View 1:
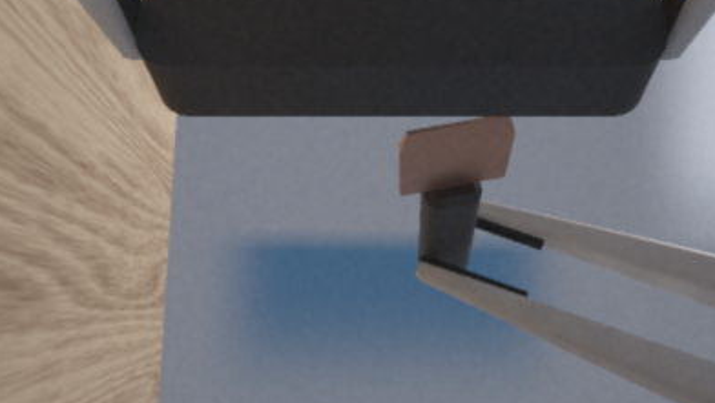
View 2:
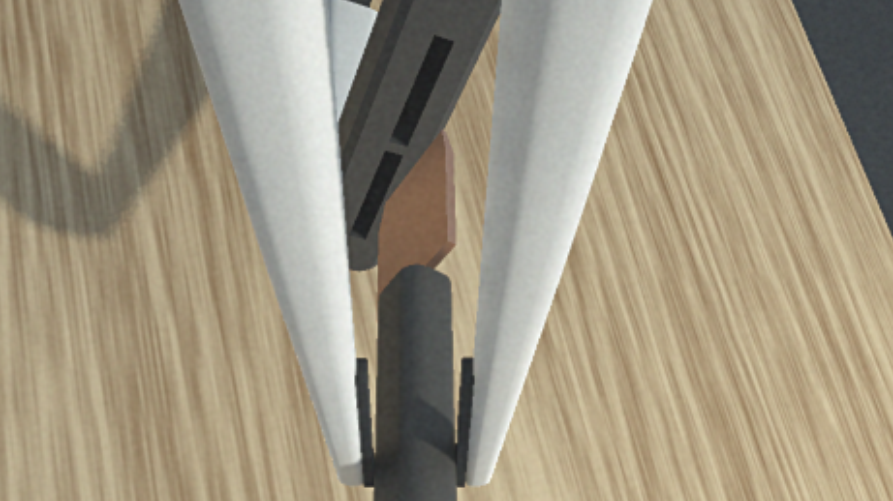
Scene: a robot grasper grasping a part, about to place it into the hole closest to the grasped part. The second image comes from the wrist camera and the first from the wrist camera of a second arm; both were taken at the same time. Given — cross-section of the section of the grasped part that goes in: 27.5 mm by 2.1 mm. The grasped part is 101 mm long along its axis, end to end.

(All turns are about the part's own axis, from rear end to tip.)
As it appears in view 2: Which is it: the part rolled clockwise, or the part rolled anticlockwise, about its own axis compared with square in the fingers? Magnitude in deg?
Clockwise, 32 deg
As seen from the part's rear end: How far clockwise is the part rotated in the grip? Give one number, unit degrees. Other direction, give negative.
+32
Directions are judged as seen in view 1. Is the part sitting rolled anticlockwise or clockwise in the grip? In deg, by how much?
Anticlockwise, 32 deg
